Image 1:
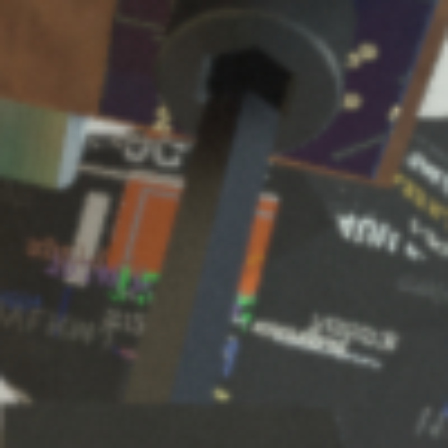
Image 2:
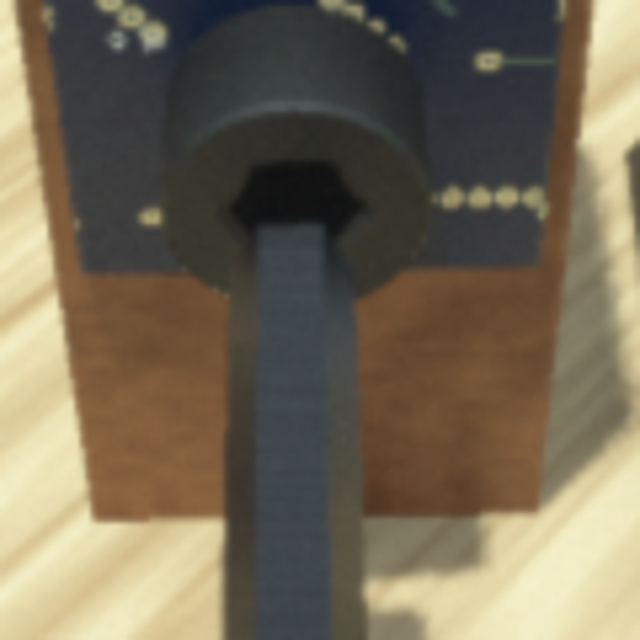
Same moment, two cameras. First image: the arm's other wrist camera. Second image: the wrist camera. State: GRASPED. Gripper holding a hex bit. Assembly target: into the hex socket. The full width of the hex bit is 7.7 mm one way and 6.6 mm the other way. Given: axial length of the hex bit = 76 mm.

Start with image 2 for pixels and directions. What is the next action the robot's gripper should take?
It's lined up and straight, so guide it straight in.
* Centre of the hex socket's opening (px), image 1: x=245, y=87
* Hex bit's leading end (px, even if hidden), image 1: x=239, y=117
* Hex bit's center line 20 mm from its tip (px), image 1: x=199, y=276
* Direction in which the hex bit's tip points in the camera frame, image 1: [0.27, -0.76, 0.59]
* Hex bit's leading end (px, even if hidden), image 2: x=291, y=261
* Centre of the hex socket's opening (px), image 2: x=295, y=216
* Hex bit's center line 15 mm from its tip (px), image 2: x=292, y=440
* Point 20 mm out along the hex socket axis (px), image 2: x=297, y=449
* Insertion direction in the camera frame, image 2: [-0.01, -0.76, 0.65]
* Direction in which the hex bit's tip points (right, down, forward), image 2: [-0.01, -0.76, 0.65]
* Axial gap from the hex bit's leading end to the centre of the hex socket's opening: 4.4 mm
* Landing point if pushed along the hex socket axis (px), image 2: x=291, y=214
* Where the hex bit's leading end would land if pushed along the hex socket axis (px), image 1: x=248, y=86
